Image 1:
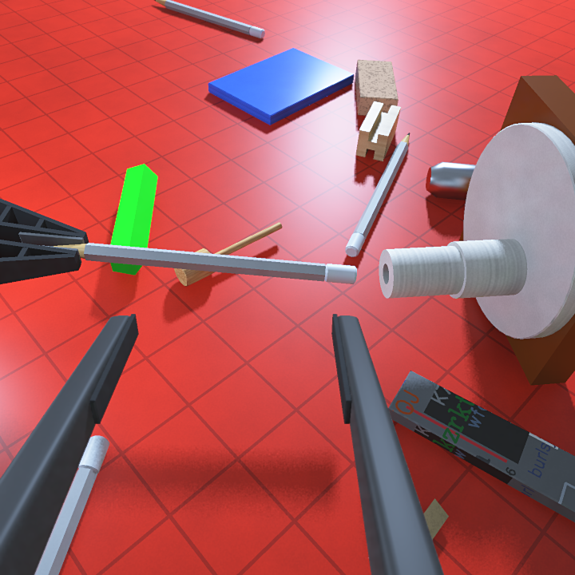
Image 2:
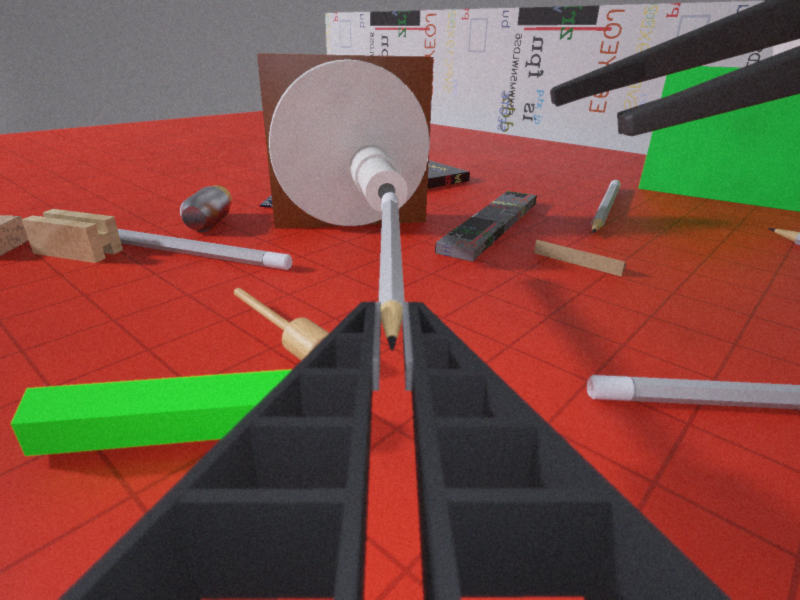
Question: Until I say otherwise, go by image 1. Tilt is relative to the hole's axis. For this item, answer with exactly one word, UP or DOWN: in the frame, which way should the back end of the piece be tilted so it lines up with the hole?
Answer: DOWN
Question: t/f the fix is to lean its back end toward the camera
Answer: true
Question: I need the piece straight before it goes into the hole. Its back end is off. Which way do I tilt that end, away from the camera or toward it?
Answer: Toward the camera.
